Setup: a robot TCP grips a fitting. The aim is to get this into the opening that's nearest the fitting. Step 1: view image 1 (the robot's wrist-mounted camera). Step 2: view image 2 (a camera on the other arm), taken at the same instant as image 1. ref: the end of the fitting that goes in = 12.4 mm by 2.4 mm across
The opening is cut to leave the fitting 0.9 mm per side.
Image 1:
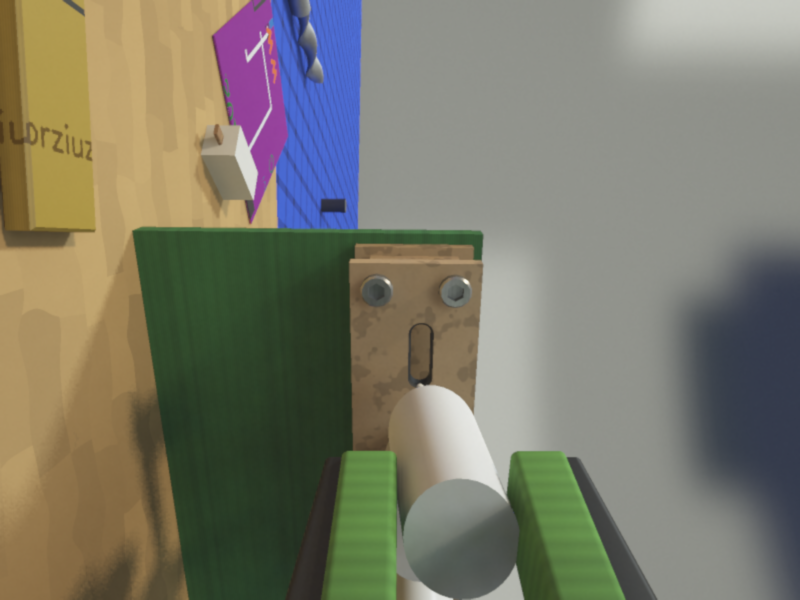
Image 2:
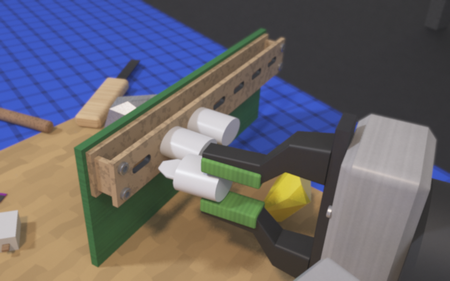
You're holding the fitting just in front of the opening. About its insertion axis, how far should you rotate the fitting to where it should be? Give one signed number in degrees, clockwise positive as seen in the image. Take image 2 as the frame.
+15°
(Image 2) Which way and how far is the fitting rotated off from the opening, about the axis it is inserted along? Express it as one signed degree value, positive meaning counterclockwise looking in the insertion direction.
+15°
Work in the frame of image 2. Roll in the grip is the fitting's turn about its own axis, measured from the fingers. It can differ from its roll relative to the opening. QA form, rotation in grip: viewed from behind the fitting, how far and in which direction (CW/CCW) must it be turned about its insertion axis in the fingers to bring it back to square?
14° CW
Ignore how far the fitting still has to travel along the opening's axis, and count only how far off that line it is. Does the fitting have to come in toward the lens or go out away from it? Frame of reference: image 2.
in
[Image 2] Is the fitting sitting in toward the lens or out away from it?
out
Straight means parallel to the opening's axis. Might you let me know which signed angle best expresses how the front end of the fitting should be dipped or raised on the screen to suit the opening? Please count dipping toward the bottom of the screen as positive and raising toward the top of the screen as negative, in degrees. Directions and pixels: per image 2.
-6°
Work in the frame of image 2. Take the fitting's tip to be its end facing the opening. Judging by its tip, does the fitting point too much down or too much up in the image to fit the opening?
down
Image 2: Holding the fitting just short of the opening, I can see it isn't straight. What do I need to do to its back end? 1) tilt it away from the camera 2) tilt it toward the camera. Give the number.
1
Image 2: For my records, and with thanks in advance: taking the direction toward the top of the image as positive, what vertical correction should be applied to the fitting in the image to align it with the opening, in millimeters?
-3 mm
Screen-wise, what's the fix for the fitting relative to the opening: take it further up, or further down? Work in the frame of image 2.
Take it further down on the screen.
